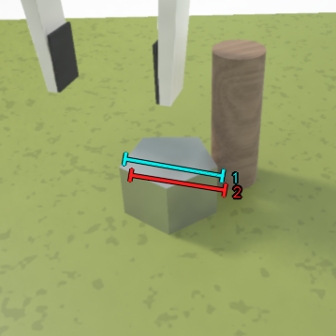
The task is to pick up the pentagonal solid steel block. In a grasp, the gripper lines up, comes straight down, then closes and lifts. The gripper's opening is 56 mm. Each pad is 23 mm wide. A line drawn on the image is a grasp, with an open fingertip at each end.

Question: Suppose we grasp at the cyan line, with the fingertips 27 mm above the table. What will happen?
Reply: It's held firmly, and lifts cleanly.
